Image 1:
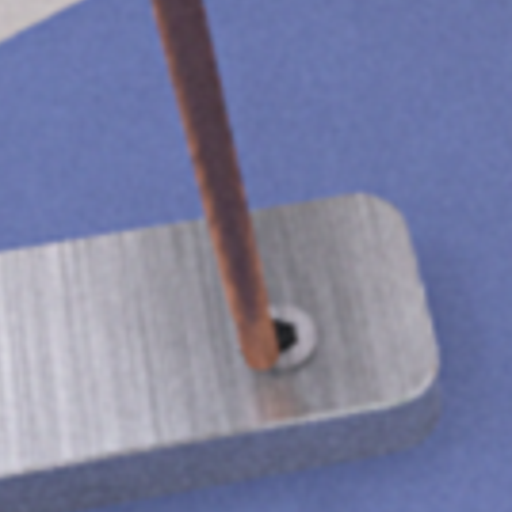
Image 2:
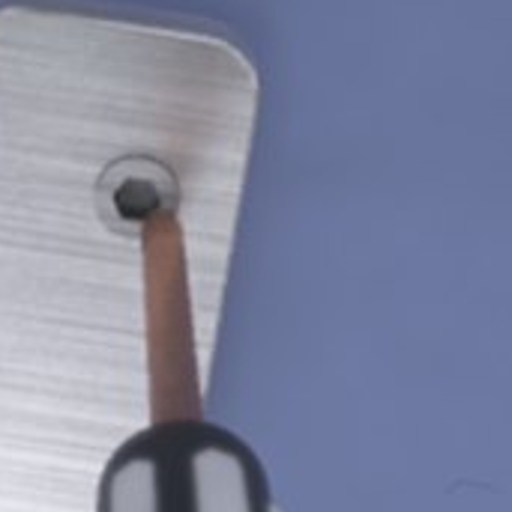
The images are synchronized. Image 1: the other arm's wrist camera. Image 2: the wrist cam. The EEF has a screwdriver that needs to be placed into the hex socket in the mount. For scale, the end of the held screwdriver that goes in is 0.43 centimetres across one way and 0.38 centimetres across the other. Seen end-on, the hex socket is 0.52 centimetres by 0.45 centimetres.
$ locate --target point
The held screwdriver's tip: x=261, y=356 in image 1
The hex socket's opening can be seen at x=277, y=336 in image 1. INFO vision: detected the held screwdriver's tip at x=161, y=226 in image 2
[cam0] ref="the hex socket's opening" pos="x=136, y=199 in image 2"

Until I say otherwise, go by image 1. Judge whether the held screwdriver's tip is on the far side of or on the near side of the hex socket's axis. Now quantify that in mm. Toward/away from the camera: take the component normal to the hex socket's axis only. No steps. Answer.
Near side, 2.9 mm
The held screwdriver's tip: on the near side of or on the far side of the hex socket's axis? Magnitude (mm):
Near side, 2.9 mm
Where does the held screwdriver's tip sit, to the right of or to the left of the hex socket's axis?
Left
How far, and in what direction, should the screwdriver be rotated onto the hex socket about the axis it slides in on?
10 degrees clockwise
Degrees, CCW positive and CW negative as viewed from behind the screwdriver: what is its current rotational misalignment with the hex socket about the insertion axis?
10°
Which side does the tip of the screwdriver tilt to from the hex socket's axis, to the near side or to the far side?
Far side
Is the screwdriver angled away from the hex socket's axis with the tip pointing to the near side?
No
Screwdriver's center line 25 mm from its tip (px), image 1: x=230, y=226
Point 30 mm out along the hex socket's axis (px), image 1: x=242, y=167
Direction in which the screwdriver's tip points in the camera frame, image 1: [-0.01, 0.45, 0.89]
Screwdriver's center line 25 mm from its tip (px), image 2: x=167, y=304
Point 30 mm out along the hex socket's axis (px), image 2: x=128, y=288
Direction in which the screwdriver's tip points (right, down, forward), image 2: [-0.02, -0.30, 0.95]
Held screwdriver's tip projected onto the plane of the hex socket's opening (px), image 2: x=161, y=224
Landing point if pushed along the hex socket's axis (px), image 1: x=262, y=360
